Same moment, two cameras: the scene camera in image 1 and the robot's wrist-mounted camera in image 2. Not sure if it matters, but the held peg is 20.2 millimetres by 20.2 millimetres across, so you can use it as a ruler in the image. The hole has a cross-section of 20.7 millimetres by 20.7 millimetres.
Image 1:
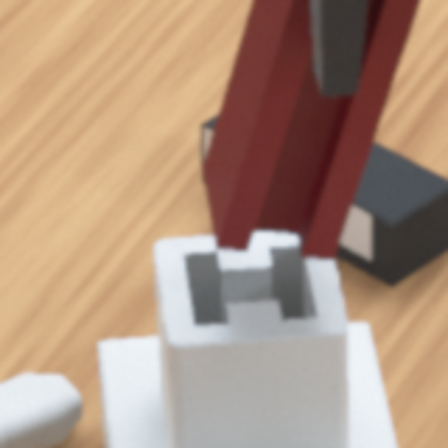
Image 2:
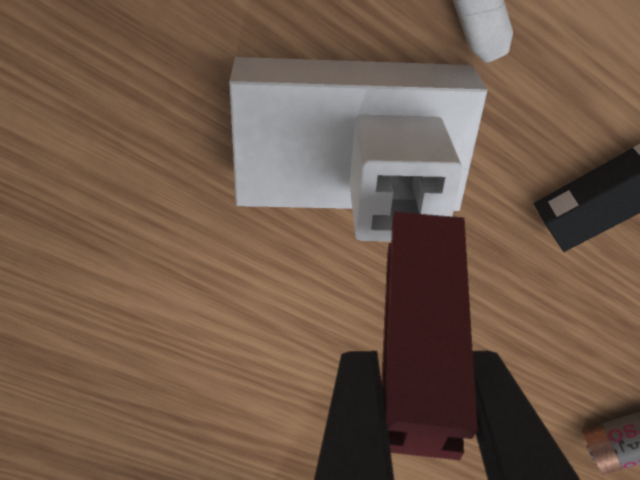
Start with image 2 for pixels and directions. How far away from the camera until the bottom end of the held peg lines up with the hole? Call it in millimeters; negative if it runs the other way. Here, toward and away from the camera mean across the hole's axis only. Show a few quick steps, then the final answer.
Image 2: tip at [423, 236], hole at [407, 204]
Image 1: tip at [266, 214], hole at [249, 285]
Let g be the gap along the axis, d the offset away from image 2's camera, and s the offset to the right in image 2
s ≈ 2.5 mm
In image 2 it looks 10.6 mm out along the axis: 0.58 g + 0.81 d - 0.01 s = 10.6
In image 1 it looks 3.3 mm across the axis (right is positive): 0.91 d - 0.42 s = 3.3
Solving: g = 11.6 mm, d = 4.8 mm
Final answer: -4.8

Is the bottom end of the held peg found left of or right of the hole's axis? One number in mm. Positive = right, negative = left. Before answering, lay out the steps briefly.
Tip at [423, 236], hole at [407, 204]
Gap along the axis ≈ 11.6 mm
Pushed straight in, it lands at [417, 214]
Its miss has a component of 8.1 px right
Scale that way ≈ 3.23 px/mm
Offset = 8.1 / 3.23 = 2.5 mm
Final answer: 2.5

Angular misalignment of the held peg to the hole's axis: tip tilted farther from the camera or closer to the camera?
Closer
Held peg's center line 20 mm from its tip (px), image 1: [295, 125]
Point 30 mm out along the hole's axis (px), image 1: [245, 138]
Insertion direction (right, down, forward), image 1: [0.08, 0.86, 0.50]
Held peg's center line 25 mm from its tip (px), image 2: [424, 307]
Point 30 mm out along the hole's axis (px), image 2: [422, 267]
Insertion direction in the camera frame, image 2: [-0.02, -0.61, 0.79]
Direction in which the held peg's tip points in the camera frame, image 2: [0.11, -0.78, 0.62]
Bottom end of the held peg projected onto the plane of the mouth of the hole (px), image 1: [268, 269]

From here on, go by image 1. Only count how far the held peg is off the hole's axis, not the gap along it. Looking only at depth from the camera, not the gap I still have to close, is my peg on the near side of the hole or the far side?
It's on the far side.

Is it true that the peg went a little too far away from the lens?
Yes
